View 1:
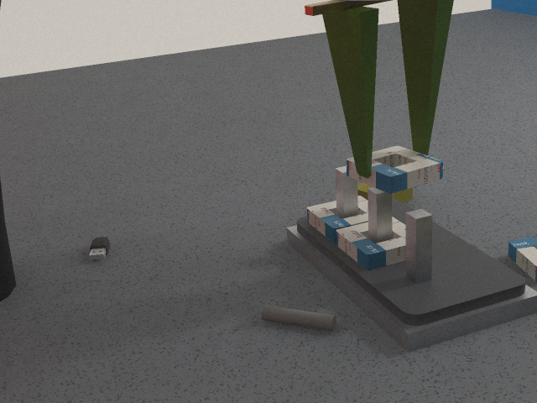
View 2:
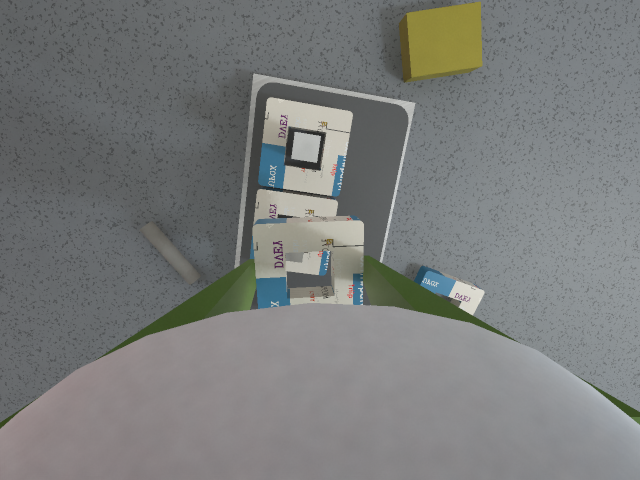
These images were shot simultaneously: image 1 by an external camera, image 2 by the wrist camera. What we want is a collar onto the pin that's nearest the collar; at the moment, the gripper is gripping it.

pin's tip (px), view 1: [379, 189]
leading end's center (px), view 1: [394, 176]
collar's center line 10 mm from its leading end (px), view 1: [394, 163]
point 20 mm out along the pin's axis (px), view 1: [379, 163]
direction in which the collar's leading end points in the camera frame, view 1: [0.04, 0.93, 0.36]
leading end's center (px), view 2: [308, 266]
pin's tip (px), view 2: [291, 249]
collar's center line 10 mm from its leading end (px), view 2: [309, 273]
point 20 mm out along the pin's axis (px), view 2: [290, 261]
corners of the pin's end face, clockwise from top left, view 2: [281, 236], [305, 239], [302, 262], [278, 259]
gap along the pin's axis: 9.5 mm
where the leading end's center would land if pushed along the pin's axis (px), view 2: [308, 260]
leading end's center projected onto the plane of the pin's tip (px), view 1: [394, 189]
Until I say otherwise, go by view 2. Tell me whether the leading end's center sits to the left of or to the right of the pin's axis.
right
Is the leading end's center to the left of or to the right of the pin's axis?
right
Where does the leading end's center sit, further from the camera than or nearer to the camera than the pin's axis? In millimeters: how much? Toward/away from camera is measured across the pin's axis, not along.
further, 6.0 mm
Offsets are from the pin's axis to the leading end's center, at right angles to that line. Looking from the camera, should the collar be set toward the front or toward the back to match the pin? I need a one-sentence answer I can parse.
It should be set toward the front.
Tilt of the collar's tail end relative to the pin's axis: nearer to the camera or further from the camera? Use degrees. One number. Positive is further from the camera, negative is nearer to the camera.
0
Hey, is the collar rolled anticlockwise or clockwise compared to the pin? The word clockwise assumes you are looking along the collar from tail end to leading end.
anticlockwise
